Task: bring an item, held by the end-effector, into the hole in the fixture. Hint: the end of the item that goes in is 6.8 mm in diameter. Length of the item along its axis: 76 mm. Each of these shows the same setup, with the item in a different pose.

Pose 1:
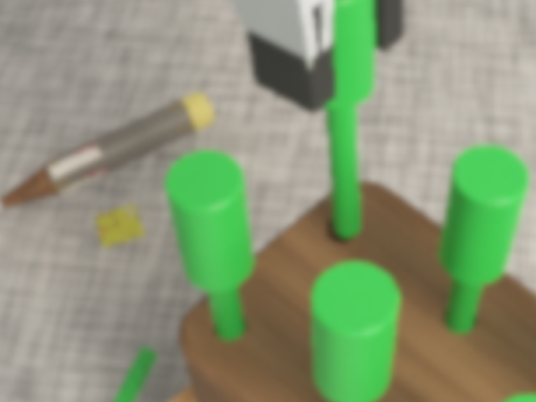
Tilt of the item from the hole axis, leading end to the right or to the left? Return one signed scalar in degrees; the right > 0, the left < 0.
3.0
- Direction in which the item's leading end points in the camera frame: [0.03, 0.56, 0.83]

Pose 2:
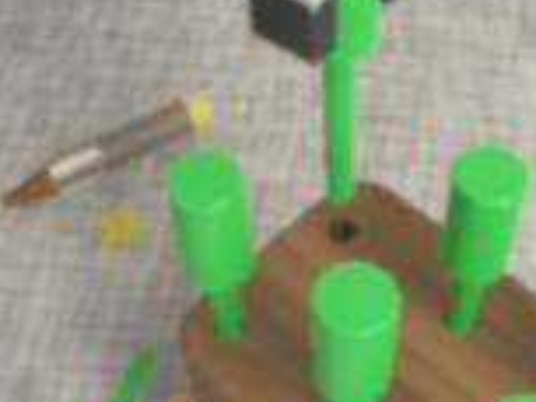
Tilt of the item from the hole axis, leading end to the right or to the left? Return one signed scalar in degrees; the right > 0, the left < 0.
0.6
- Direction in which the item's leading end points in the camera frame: [-0.01, 0.55, 0.83]

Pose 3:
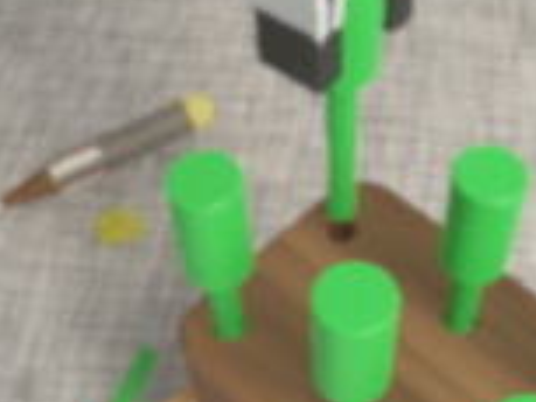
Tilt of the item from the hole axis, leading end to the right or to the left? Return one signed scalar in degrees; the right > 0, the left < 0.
0.0
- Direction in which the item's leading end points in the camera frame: [-0.02, 0.55, 0.84]

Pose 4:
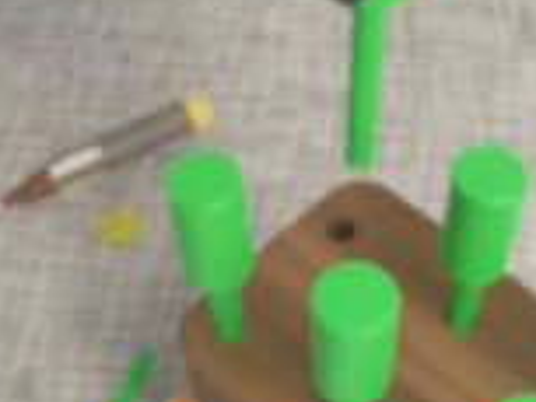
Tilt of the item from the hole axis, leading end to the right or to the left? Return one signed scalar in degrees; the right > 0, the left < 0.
-1.5
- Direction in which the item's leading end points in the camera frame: [-0.05, 0.57, 0.82]

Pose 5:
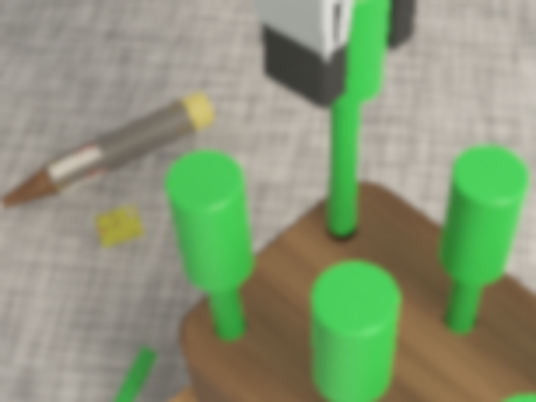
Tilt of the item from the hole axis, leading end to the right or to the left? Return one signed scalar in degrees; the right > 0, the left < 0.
-0.7
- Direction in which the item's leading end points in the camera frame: [-0.03, 0.56, 0.83]

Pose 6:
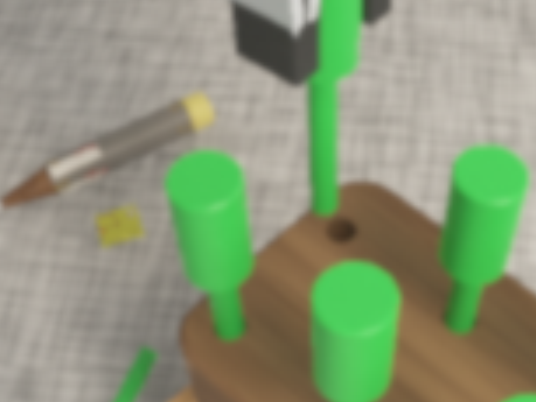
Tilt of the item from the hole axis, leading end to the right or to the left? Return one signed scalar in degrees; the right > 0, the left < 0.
0.1
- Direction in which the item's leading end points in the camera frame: [-0.02, 0.54, 0.84]

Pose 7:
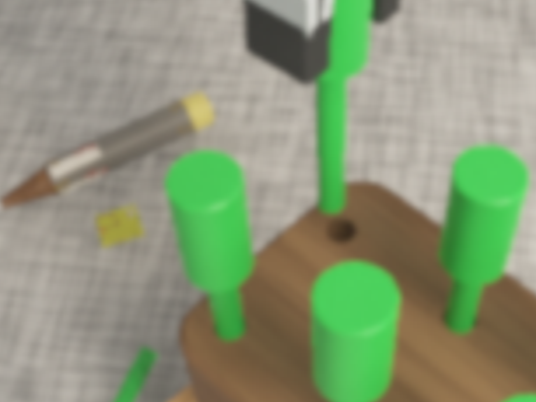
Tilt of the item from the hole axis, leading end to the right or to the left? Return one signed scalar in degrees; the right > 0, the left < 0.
0.0
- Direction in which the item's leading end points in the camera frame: [-0.02, 0.55, 0.84]

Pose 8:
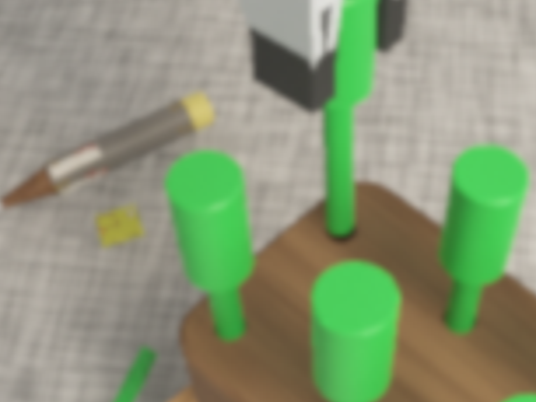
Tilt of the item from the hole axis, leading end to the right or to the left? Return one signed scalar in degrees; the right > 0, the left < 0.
1.0
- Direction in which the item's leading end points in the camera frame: [0.00, 0.55, 0.83]
